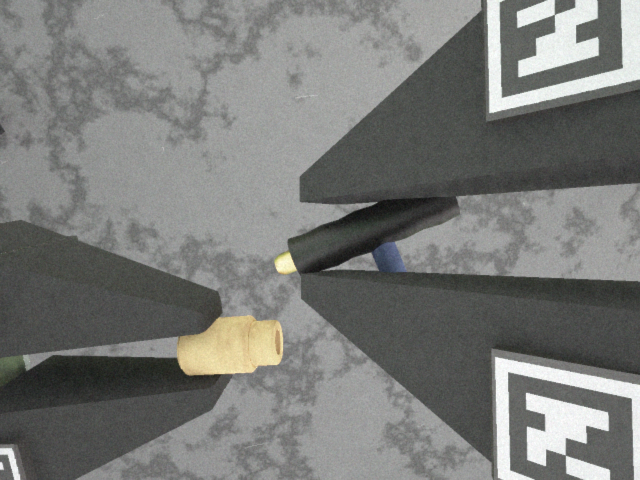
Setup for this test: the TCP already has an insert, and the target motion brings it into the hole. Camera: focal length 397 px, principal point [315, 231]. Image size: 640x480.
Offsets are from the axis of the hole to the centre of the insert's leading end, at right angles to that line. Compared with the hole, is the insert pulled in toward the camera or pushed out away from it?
Pulled in
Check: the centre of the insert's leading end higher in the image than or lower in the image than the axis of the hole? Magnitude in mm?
Higher, 18.0 mm
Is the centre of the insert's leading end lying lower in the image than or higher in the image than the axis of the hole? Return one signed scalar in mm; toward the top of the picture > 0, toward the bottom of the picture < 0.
18.0
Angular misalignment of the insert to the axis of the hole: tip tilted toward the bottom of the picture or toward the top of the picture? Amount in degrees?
Down, 17°
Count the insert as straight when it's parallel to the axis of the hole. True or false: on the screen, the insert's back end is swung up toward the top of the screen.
True
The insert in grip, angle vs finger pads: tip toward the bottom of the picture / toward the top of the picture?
Down
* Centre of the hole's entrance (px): [278, 341]
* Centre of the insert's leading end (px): [277, 266]
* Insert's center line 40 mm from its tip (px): [439, 199]
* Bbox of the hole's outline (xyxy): [275, 329, 281, 354]
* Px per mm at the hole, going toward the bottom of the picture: 4.1
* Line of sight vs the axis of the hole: 76°
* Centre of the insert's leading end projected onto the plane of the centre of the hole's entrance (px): [266, 267]
